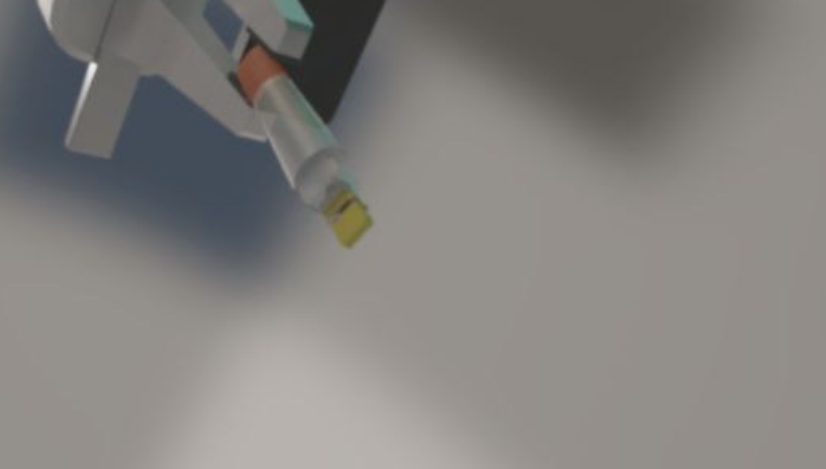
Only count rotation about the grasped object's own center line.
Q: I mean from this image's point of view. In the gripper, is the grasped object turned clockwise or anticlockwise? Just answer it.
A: clockwise

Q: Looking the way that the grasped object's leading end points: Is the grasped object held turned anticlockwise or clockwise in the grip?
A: anticlockwise

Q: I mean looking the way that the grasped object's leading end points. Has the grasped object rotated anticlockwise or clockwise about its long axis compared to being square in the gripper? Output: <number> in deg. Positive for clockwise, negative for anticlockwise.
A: -16
